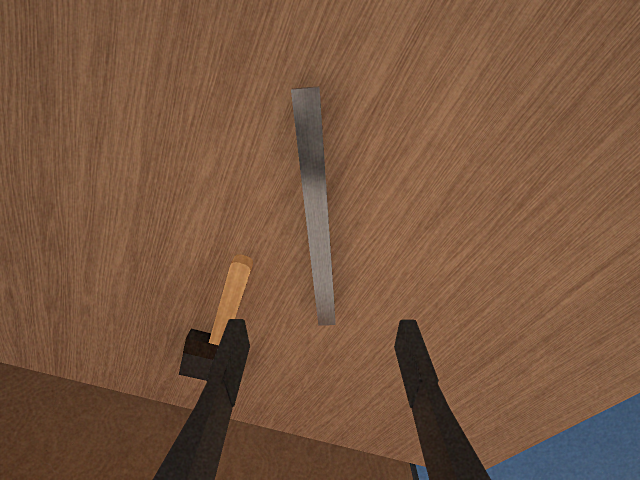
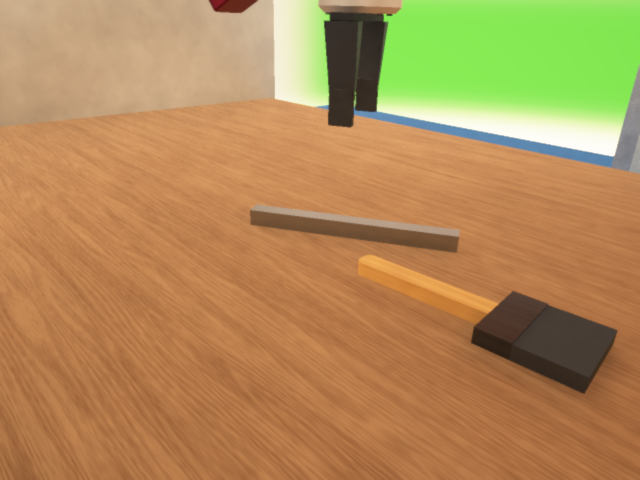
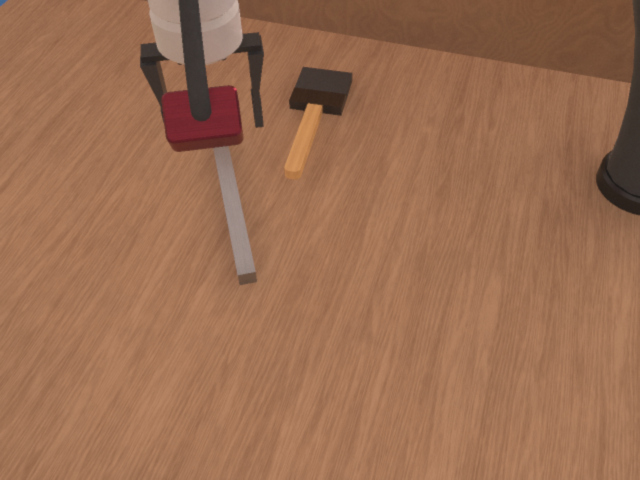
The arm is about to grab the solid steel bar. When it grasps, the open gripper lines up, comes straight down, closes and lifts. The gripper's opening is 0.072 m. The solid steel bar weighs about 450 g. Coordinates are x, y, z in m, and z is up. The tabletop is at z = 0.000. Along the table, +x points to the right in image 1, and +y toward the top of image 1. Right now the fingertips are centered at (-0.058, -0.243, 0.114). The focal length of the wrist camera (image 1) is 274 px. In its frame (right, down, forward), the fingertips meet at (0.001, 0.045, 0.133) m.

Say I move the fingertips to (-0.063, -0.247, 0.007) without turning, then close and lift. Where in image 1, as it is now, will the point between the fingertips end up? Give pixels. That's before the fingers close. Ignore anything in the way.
(316, 231)

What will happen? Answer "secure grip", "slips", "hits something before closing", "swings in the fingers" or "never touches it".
secure grip

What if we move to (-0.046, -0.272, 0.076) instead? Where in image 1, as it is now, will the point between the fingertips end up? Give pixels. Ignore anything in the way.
(340, 316)

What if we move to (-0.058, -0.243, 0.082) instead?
(322, 289)

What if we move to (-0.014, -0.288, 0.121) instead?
(402, 399)
